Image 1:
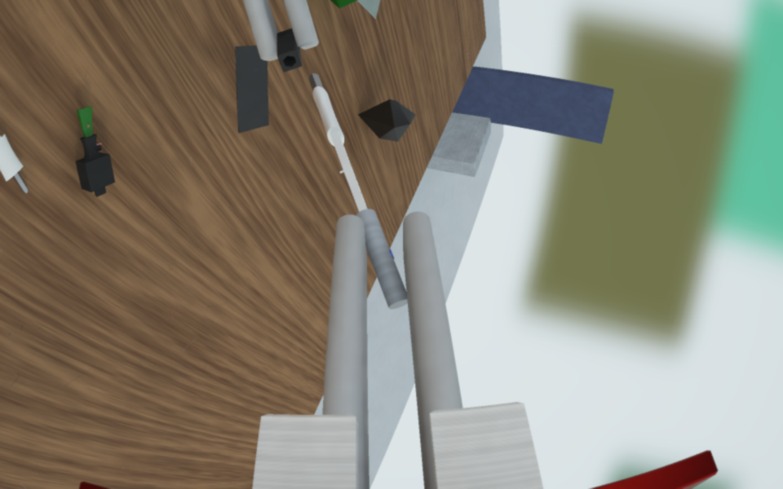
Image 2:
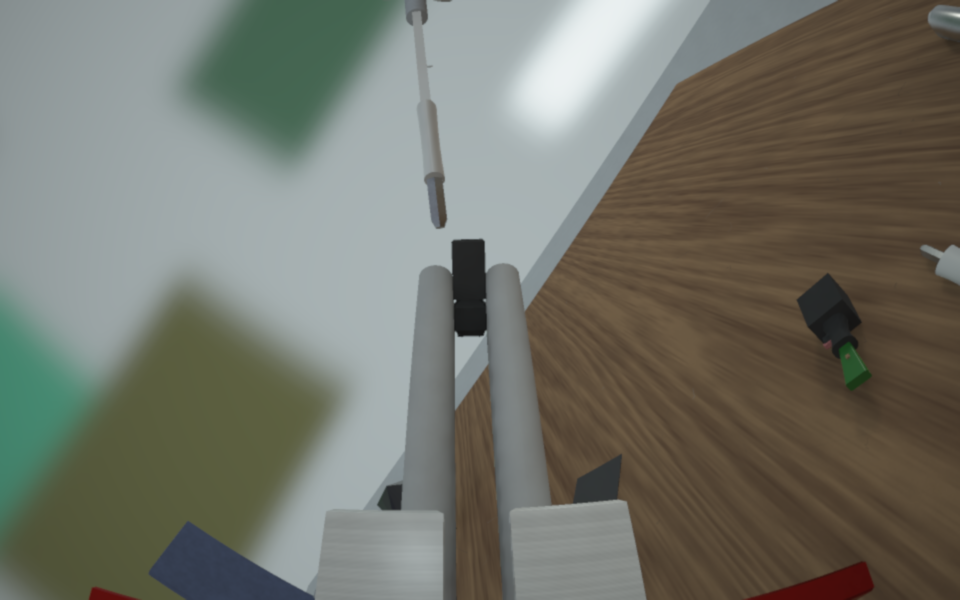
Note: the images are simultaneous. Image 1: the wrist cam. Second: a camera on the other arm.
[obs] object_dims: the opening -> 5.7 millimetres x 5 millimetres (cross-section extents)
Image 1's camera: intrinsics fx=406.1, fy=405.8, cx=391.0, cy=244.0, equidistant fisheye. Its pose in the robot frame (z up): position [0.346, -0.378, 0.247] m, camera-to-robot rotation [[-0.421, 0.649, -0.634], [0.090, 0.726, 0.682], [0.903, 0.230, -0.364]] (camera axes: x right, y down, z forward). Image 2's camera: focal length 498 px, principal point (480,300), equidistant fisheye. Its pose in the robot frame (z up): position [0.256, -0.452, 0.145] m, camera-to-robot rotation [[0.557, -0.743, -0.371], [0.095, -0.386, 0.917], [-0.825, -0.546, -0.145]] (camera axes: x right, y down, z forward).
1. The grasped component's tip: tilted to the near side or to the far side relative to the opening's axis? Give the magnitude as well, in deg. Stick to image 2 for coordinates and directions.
13.3° to the near side
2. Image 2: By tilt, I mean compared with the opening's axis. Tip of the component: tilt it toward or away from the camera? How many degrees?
Away, 13.3°
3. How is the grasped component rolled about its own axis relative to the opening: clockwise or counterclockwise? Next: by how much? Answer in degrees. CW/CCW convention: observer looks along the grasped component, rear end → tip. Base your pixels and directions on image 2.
1.6° counterclockwise
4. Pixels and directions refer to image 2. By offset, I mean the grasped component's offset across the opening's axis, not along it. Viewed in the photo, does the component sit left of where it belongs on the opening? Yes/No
Yes
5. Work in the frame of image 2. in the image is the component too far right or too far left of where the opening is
too far left
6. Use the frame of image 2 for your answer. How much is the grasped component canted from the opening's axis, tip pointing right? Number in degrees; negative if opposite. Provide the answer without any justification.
5.3
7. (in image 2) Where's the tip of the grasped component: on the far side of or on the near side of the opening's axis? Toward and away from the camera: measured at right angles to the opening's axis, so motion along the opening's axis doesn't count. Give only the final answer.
far side
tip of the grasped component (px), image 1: (312,75)
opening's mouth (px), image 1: (289,61)
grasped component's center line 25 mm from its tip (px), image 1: (328,118)
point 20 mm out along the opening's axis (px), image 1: (291,87)
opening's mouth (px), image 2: (468,239)
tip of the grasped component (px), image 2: (440,227)
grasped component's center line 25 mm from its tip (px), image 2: (430,141)
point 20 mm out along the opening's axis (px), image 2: (465,159)
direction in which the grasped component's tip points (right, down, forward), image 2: [0.13, 0.99, -0.08]
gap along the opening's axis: 3 mm
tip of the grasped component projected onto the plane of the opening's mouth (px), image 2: (440,239)
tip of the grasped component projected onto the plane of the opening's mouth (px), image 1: (312,71)
